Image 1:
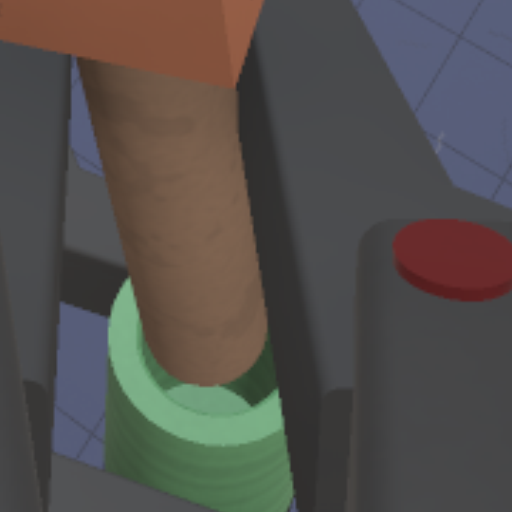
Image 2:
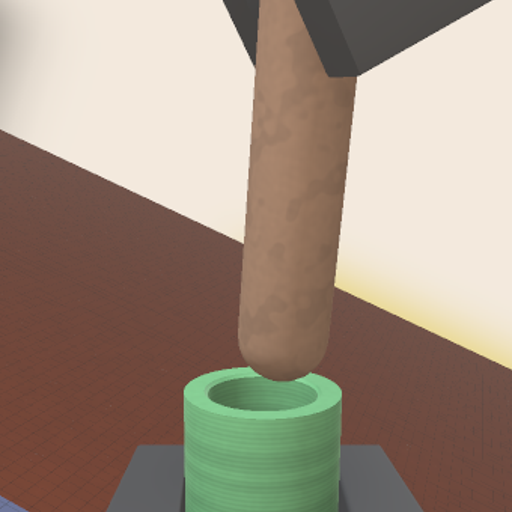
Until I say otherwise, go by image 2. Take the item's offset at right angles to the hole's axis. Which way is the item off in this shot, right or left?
It's off to the right.
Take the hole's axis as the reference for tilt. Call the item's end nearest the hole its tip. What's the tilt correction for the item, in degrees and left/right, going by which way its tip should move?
4° right
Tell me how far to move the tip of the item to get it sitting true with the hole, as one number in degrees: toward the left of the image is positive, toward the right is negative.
-4°
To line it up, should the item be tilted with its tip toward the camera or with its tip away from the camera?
Tilt it 8° with its tip toward the camera.
